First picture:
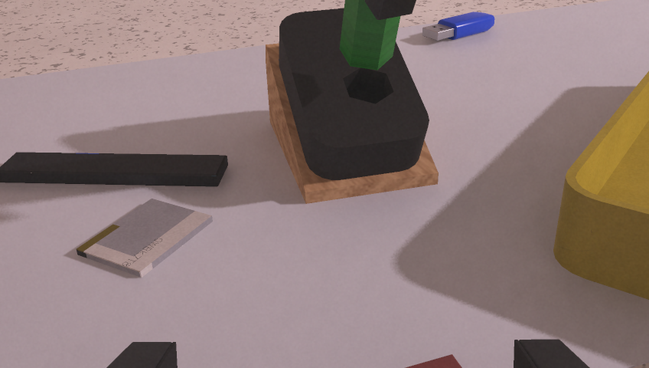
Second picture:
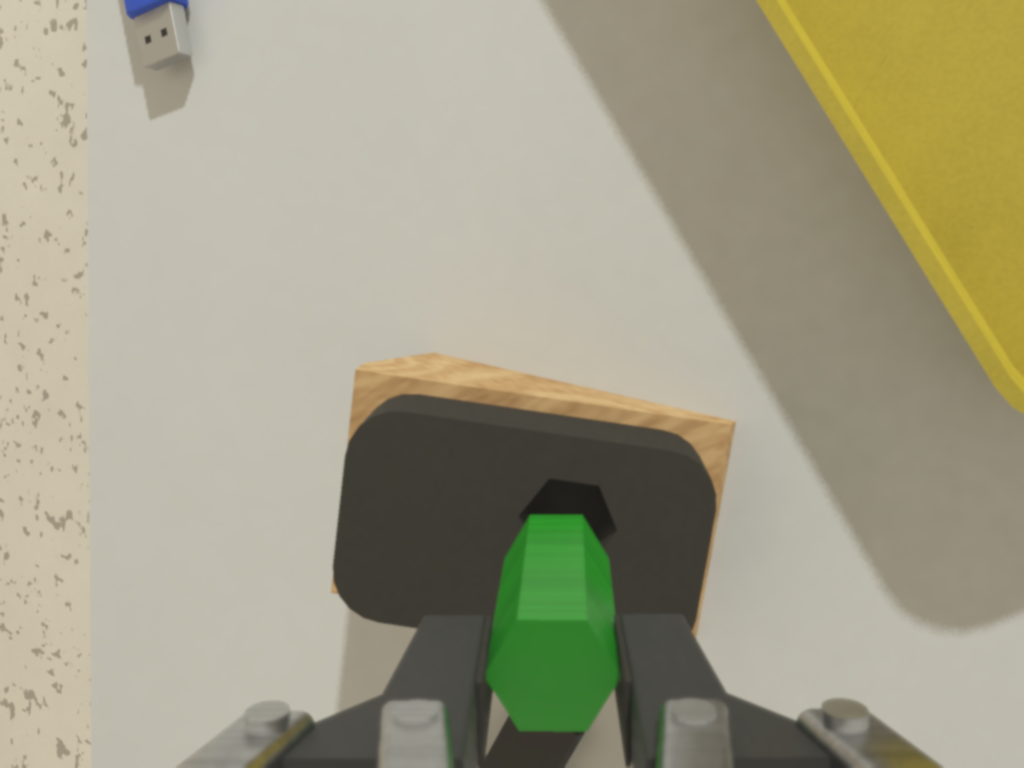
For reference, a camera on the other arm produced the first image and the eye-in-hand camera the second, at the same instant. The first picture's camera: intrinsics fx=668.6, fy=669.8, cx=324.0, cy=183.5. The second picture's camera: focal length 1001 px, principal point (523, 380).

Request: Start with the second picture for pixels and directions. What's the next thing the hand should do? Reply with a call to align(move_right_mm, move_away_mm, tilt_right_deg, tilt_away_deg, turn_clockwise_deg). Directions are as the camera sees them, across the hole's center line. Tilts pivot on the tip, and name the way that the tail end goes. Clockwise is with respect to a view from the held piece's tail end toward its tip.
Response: align(1.8, -1.7, 0, 0, 9)
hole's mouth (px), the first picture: (368, 85)
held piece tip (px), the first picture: (366, 52)
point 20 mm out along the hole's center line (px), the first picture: (376, 37)
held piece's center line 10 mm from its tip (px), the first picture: (370, 27)
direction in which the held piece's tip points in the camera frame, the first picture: [-0.07, 0.61, 0.79]
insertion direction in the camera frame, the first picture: [-0.07, 0.61, 0.79]
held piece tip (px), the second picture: (556, 558)
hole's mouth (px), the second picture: (567, 523)
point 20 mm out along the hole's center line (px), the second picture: (567, 564)
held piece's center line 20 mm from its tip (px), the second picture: (554, 608)
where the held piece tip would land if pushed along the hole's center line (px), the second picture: (557, 532)
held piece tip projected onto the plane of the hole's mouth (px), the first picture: (361, 82)
